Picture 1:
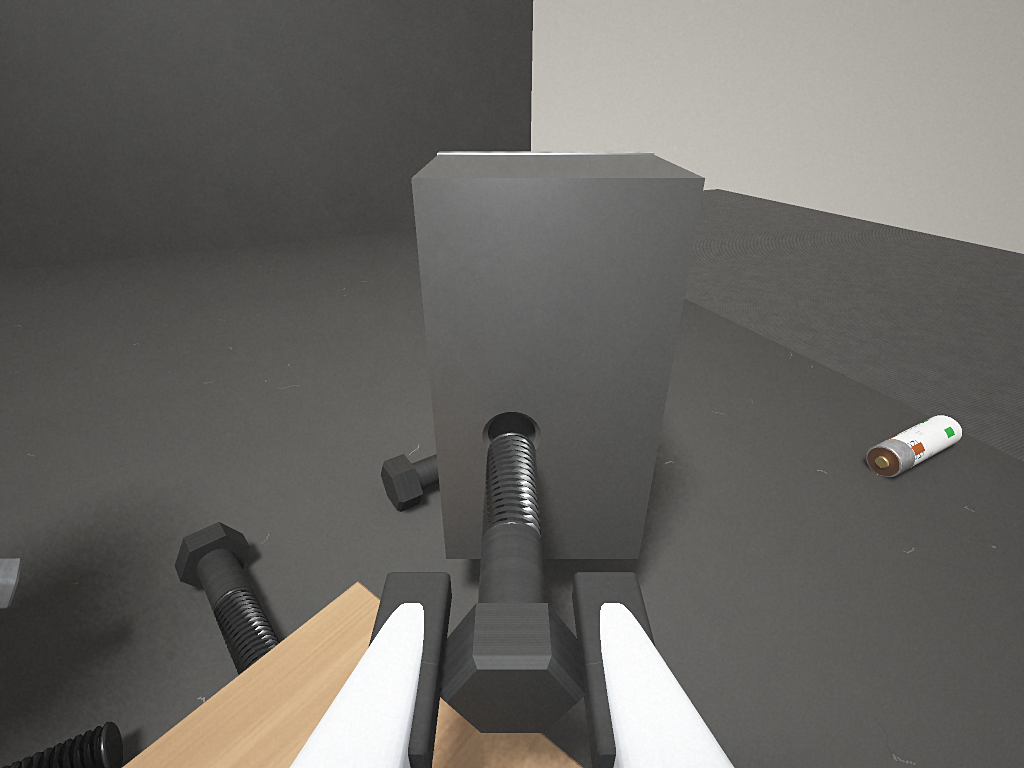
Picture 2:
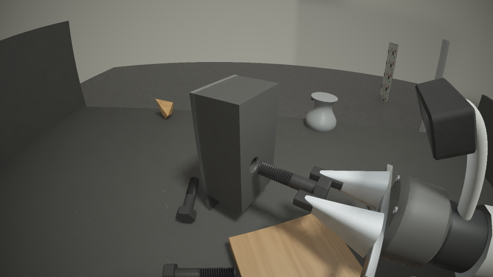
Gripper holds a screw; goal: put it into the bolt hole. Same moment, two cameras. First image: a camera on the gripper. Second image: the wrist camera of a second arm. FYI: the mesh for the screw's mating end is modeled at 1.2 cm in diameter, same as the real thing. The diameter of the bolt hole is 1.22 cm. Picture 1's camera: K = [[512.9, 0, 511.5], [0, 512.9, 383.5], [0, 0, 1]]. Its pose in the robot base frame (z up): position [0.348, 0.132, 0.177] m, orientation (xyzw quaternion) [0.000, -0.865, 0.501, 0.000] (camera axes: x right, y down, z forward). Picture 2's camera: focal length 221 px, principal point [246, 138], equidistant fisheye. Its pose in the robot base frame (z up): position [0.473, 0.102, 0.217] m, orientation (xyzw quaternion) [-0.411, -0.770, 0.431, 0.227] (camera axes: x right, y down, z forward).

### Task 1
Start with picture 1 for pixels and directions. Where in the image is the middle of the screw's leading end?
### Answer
[511, 451]
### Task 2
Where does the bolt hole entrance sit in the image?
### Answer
[511, 436]
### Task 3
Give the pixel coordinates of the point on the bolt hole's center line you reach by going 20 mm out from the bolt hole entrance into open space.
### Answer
[511, 489]
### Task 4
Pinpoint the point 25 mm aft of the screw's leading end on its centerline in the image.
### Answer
[511, 527]
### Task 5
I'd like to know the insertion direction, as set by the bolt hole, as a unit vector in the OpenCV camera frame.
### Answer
[0.00, -0.50, 0.87]
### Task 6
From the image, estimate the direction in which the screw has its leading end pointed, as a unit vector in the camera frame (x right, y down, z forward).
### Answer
[0.00, -0.50, 0.87]
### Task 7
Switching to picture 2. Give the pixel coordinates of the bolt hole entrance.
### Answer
[254, 165]
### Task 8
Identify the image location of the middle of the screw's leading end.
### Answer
[260, 167]
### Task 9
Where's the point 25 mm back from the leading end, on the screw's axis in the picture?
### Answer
[287, 178]
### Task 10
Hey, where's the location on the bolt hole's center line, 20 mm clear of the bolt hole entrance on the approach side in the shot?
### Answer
[275, 173]
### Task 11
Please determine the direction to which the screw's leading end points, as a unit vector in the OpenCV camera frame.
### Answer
[-0.83, -0.29, 0.48]
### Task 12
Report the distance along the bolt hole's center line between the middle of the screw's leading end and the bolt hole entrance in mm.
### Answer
6.1 mm
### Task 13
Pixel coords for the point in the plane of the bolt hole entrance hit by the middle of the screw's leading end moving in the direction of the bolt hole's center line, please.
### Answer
[254, 165]
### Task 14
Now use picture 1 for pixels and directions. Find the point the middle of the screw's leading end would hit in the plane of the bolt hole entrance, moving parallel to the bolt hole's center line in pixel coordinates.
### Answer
[511, 436]
